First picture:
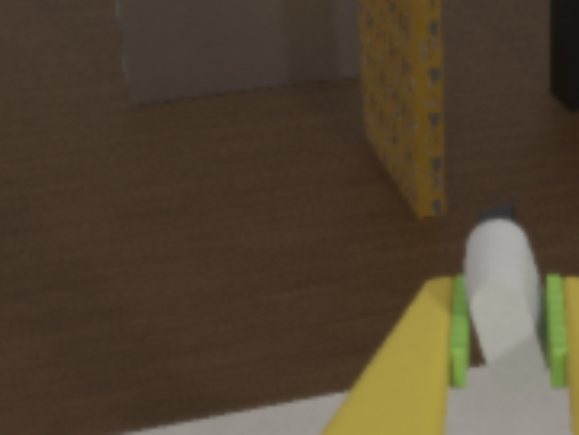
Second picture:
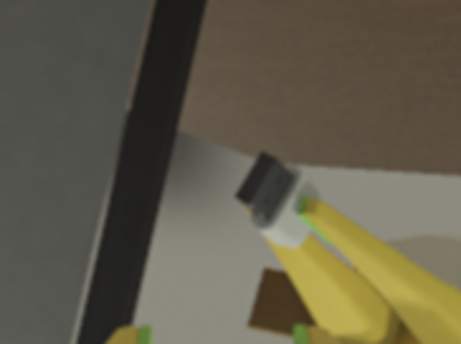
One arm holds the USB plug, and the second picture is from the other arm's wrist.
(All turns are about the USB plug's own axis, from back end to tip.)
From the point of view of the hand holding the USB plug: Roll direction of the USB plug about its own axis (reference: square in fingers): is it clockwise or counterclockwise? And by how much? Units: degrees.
16° counterclockwise

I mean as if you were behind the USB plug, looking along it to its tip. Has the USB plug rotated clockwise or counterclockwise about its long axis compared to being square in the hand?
counterclockwise

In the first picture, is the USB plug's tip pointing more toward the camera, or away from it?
away

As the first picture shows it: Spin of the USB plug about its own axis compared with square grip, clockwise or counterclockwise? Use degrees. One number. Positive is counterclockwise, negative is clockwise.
+16

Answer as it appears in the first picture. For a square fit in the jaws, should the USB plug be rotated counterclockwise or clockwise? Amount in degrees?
16° clockwise
